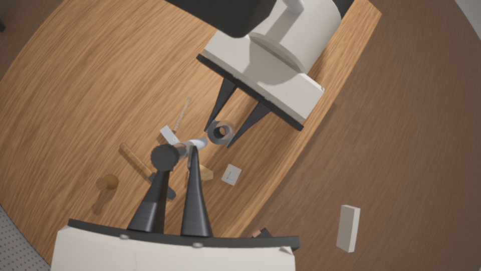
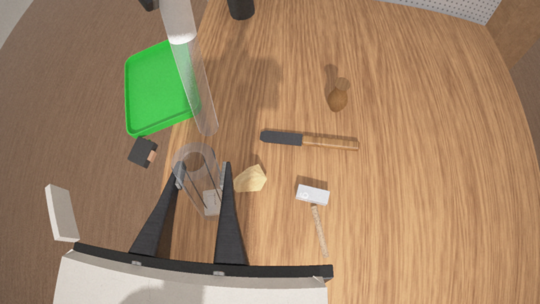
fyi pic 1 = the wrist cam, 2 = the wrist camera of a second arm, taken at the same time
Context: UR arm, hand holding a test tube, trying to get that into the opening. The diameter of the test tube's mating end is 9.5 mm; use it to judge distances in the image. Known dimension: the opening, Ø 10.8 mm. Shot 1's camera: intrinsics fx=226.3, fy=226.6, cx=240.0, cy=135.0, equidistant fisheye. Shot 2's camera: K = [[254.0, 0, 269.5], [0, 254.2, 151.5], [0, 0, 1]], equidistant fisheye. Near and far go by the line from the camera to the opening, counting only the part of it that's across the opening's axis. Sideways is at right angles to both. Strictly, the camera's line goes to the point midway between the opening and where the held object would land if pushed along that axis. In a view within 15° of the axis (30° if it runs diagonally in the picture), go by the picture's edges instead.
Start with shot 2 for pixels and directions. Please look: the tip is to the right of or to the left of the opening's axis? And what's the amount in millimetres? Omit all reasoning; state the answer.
12.1 mm right
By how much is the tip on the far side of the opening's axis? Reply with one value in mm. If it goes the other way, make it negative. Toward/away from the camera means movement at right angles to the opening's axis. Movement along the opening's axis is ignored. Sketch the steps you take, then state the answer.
Tip at (209, 128), opening at (192, 160)
Gap along the axis ≈ 5.3 mm
Pushed straight in, it lands at (211, 135)
Its miss has a component of 16.6 px to the far side
Scale that way ≈ 1.65 px/mm
Offset = 16.6 / 1.65 = 10.1 mm
Answer: 10.1
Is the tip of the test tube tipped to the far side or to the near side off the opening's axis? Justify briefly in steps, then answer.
If it were straight, the test tube would be seen about 43° from end-on
It's seen about 41° from end-on
Its back end leans 43 - 41 = 2° to the near side, so its tip points to the far side
Answer: Far side
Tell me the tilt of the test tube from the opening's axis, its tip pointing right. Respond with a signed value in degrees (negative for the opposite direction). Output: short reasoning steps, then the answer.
Tip at (209, 128)
50 mm back along its center line: (182, 35)
If it were straight, that would be at (183, 32)
The difference has a component of 2.5 px left
At about 3.0 px/mm, that's 2.5 / 3.0 = 0.8 mm
Its back end leans asin(0.8 / 50) = 1° that way, so its tip points right
Answer: 1
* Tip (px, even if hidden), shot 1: (202, 142)
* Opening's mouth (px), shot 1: (219, 132)
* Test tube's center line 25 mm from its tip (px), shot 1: (197, 144)
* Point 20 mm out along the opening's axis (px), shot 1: (215, 134)
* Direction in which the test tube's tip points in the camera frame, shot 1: [0.02, -0.04, 1.00]
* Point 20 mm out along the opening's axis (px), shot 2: (180, 132)
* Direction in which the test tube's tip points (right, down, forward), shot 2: [0.01, 0.55, 0.84]
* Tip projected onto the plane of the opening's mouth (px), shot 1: (204, 141)
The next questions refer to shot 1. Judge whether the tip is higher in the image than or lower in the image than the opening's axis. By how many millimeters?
7.9 mm lower
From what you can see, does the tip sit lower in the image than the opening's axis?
Yes
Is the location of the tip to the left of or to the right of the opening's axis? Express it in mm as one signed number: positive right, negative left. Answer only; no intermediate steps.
-13.6
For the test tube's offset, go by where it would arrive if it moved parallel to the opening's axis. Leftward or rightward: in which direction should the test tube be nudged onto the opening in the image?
Rightward
